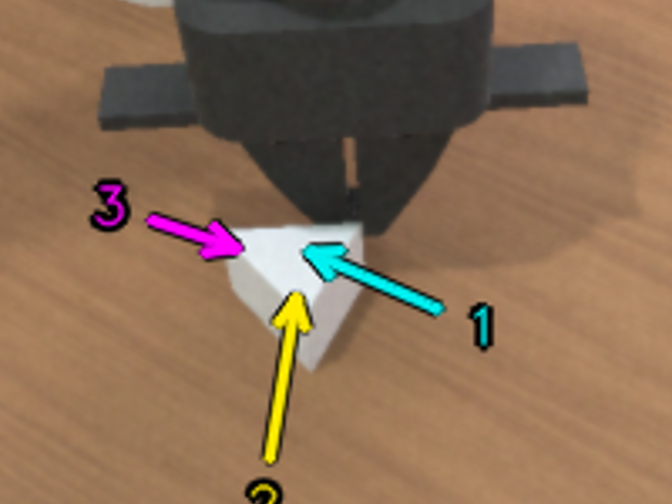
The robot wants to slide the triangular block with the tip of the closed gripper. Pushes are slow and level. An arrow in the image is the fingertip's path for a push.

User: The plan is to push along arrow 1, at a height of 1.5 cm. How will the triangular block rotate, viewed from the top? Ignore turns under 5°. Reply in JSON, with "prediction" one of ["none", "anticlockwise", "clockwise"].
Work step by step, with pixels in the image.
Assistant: The push goes from (437, 308) to (310, 252).
In the image, it goes mostly left.
The center of mass is at (298, 285).
The push's line passes above the center of mass.
Pushing left, above the center of mass, turns it counterclockwise.
Answer: {"prediction": "anticlockwise"}
